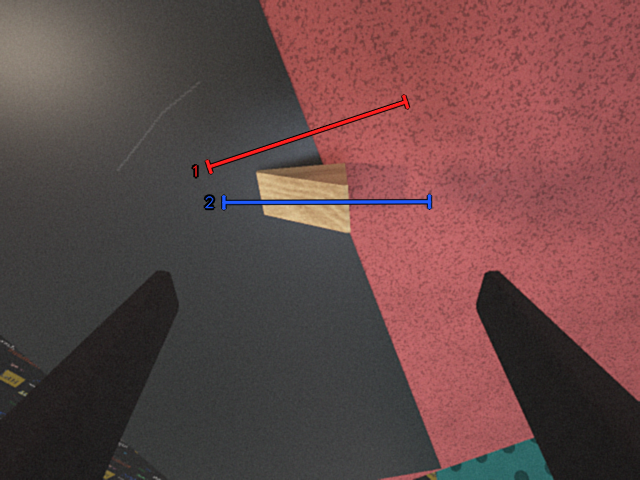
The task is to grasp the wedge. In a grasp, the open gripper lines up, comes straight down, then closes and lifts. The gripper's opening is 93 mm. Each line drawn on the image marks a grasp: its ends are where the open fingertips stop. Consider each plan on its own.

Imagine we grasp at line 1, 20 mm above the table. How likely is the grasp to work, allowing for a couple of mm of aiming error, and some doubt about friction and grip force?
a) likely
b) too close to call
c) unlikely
c

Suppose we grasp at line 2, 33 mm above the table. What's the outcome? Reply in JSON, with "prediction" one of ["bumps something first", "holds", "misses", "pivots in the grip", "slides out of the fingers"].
{"prediction": "misses"}
